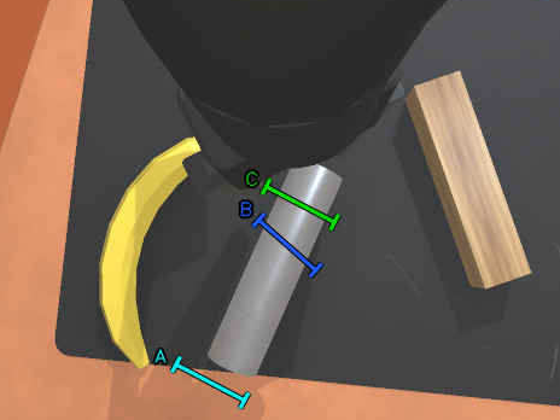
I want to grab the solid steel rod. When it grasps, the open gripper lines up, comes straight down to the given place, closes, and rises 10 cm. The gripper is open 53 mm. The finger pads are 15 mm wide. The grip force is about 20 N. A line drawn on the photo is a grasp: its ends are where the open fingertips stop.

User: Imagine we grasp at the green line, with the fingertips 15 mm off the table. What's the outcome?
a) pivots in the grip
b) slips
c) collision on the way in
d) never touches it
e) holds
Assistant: a
